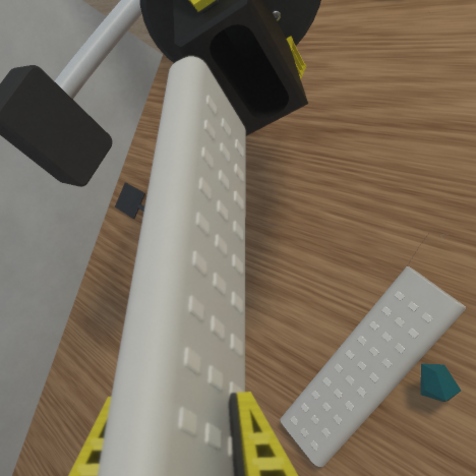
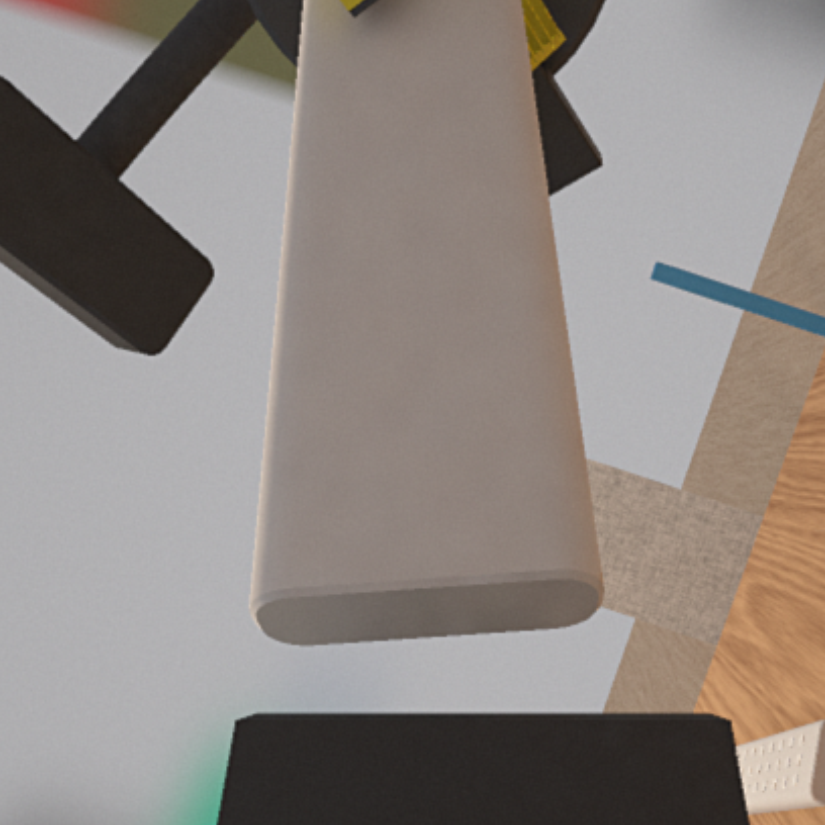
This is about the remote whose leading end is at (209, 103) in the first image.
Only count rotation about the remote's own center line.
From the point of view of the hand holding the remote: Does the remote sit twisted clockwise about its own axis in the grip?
No
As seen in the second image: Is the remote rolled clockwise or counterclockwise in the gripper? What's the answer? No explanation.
Clockwise
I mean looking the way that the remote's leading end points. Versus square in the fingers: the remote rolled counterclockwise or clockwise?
Counterclockwise
